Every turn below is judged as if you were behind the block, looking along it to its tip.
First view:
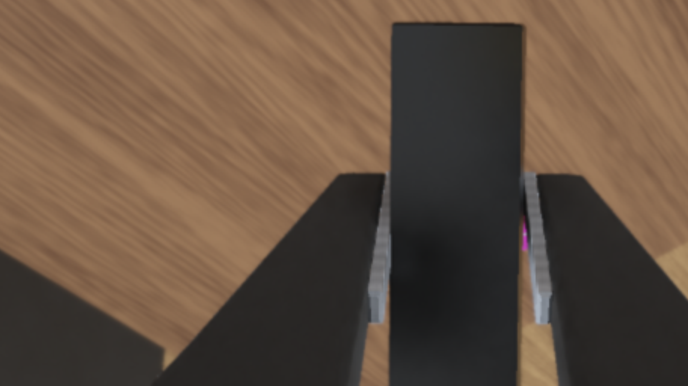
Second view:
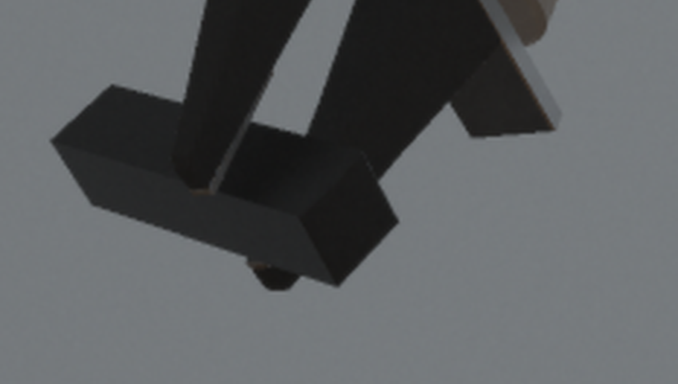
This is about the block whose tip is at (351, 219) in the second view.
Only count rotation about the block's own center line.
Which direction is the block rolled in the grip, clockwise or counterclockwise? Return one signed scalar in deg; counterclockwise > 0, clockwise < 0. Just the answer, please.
5.9
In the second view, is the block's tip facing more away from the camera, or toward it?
toward
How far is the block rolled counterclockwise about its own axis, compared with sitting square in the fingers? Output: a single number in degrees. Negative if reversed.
5.9
